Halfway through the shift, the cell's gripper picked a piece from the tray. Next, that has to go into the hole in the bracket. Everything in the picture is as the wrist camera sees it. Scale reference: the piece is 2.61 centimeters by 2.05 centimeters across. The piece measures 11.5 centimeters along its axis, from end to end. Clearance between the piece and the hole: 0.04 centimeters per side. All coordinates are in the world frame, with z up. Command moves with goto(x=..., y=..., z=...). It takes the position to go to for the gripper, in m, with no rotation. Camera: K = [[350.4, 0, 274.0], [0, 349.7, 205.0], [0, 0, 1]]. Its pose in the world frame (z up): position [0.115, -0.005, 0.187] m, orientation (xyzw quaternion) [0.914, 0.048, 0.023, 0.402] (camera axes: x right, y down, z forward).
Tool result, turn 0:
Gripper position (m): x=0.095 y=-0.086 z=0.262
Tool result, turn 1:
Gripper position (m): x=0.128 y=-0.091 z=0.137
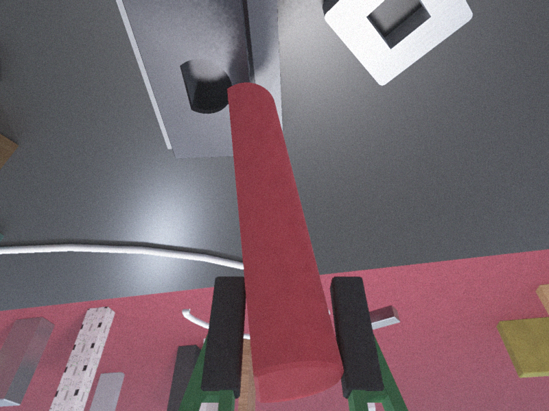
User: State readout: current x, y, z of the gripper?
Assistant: x=0.128 y=-0.091 z=0.137
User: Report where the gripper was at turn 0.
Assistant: x=0.095 y=-0.086 z=0.262
